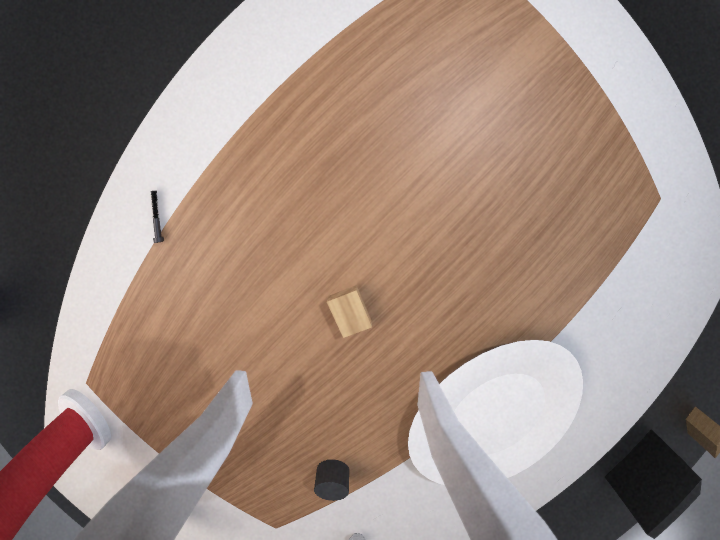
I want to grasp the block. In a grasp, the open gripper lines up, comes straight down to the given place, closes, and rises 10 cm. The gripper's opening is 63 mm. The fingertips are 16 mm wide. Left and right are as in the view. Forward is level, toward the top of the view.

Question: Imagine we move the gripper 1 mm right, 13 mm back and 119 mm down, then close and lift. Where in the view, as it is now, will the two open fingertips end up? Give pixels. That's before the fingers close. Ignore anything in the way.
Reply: (304, 310) and (389, 309)

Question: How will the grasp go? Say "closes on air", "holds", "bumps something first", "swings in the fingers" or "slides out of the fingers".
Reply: holds
